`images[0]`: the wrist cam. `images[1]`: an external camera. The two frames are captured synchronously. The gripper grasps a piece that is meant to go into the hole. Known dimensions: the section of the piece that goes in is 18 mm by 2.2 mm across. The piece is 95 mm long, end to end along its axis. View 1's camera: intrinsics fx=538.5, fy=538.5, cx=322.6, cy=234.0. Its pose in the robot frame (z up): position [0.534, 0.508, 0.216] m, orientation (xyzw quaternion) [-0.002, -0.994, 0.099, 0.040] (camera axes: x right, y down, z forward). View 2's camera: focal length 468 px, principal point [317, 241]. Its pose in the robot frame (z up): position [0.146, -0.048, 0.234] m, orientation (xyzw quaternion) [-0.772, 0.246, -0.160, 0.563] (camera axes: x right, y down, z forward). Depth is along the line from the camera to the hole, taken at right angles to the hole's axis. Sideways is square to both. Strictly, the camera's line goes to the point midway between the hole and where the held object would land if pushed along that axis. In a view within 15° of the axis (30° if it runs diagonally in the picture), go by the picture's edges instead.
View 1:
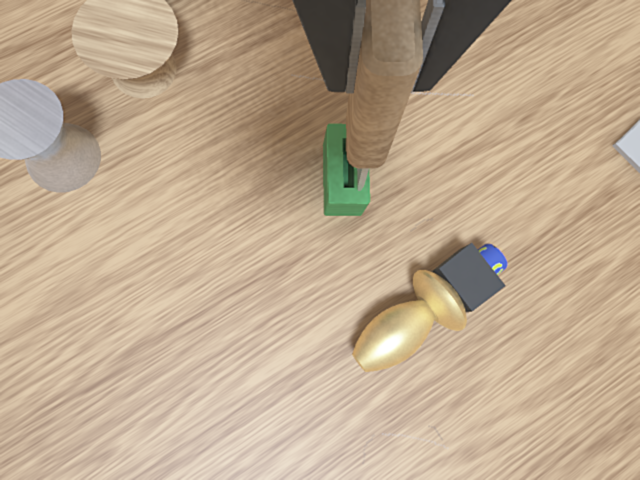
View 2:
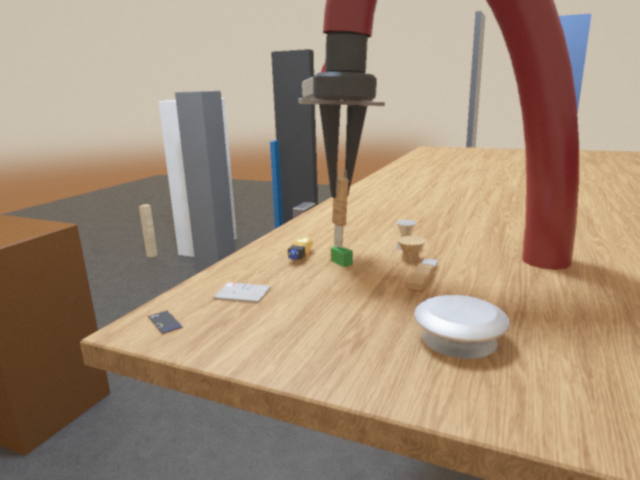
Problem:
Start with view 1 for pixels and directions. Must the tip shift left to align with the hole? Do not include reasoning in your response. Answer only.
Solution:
Yes
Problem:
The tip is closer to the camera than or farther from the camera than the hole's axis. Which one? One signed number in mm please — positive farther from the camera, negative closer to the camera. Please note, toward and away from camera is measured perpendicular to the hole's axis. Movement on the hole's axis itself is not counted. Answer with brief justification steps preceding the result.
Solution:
View 1: tip at [358, 169], hole at [348, 162]
View 2: tip at [338, 246], hole at [341, 248]
Let g be the gap along the axis, d the offset away from view 1's camera, and s the offset to the right in view 1
s ≈ 4.5 mm
In view 1 it looks -0.9 mm out along the axis: 0.35 g + 0.94 d - 0.03 s = -0.9
In view 2 it looks 3.1 mm out along the axis: 0.94 g - 0.32 d - 0.08 s = 3.1
Solving: g = 3.0 mm, d = -1.9 mm
Final answer: -1.9
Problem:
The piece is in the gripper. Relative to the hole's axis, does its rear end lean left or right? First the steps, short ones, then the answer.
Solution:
Tip at [358, 169]
50 mm back along its center line: [371, 114]
If it were straight, that would be at [383, 114]
The difference has a component of 11.3 px left
At about 3.49 px/mm, that's 11.3 / 3.49 = 3.2 mm
Its rear end leans asin(3.2 / 50) = 4° that way, so its tip points right
Final answer: Left
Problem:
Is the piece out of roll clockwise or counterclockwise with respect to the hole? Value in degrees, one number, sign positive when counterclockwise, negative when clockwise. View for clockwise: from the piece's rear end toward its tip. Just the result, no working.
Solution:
0
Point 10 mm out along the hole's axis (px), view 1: [351, 153]
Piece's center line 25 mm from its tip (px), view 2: [338, 229]
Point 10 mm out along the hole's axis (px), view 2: [341, 241]
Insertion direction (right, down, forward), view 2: [0.03, 0.95, 0.31]
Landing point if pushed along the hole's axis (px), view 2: [338, 248]
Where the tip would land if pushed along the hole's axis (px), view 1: [357, 171]
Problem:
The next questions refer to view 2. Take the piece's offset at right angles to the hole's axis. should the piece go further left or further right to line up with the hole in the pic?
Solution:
further right
